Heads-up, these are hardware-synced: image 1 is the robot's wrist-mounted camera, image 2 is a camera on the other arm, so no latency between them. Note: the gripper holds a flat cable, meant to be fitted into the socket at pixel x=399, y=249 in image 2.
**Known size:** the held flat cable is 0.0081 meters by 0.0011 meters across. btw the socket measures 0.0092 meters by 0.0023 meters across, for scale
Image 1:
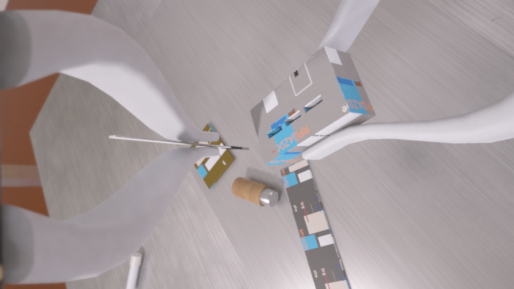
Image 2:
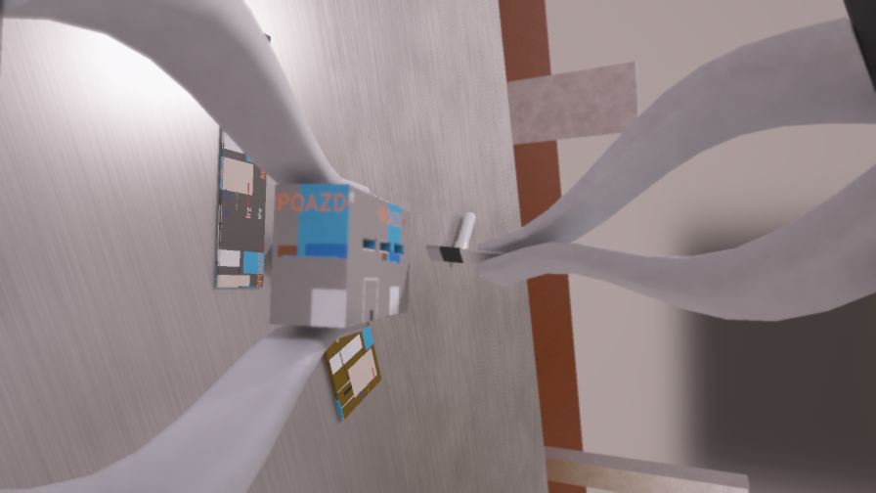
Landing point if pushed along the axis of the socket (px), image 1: [250, 148]
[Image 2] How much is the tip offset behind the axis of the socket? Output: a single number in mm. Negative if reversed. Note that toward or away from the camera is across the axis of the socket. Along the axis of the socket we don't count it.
+18.7
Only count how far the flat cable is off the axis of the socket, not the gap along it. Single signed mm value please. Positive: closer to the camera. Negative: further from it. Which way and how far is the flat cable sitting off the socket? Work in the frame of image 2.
-18.7
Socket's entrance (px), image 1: [274, 131]
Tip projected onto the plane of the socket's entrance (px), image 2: [415, 252]
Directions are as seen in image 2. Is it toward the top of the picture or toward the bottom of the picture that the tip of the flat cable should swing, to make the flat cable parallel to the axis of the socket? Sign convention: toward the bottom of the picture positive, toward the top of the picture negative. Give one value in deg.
+4
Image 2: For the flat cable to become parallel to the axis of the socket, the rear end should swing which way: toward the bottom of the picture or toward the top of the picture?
Up
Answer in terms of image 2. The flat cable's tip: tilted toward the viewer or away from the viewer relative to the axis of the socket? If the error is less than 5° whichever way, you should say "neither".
neither
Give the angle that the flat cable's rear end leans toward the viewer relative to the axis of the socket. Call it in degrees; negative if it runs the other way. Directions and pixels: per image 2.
+2
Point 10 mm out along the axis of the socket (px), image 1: [256, 131]
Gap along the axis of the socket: 3.9 mm
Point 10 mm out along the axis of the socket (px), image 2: [436, 249]
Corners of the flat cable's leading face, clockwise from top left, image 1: [238, 147], [249, 147], [249, 150], [238, 150]
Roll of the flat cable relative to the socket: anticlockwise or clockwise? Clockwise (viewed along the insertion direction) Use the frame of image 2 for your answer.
Clockwise
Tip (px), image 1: [243, 148]
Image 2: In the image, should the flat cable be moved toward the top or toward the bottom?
Top
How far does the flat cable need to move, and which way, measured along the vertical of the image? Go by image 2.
0.8 mm toward the top
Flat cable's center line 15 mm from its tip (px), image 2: [478, 257]
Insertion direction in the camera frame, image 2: [-0.98, -0.02, 0.20]
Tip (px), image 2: [428, 252]
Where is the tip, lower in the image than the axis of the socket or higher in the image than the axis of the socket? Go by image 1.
Lower
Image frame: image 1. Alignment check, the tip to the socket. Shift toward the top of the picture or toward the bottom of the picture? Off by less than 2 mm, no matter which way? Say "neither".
Up
